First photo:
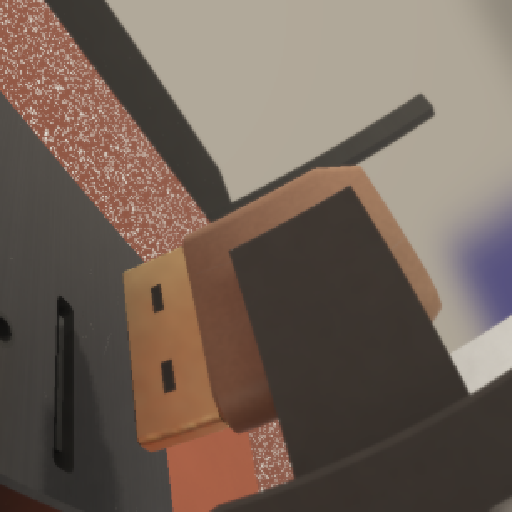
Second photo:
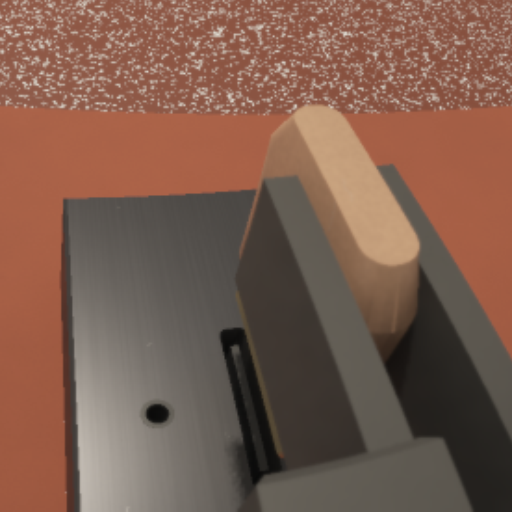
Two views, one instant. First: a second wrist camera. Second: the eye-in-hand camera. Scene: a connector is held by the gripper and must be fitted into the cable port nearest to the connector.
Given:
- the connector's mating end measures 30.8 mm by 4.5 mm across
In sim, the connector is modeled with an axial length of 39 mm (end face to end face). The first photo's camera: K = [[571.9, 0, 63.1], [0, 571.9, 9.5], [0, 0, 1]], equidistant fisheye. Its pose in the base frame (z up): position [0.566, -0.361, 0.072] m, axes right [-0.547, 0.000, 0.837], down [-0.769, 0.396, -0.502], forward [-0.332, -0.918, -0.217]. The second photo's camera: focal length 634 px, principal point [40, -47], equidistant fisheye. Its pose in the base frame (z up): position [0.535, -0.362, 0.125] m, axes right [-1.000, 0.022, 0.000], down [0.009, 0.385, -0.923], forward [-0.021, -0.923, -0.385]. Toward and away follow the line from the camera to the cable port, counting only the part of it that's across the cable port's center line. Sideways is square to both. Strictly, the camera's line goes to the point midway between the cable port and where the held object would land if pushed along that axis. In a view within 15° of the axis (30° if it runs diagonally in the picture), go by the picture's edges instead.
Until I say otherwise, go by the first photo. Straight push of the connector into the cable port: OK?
Yes. It's lined up and straight, so push it straight in.
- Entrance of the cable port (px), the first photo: [64, 377]
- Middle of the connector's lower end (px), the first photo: [136, 355]
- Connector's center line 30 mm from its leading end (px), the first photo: [336, 266]
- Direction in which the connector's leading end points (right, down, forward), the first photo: [-0.84, 0.50, 0.22]
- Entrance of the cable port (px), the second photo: [250, 403]
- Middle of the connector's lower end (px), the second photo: [269, 367]
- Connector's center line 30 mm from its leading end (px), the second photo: [329, 234]
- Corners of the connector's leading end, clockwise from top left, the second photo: [233, 291], [259, 288], [309, 454], [277, 460]
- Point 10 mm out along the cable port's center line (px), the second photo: [265, 373]
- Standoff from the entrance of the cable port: 11.9 mm
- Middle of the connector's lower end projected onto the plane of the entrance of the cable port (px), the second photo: [250, 403]
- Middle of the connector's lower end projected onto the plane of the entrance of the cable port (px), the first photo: [64, 378]

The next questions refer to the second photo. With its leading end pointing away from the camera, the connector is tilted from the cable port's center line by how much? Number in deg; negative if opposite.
0
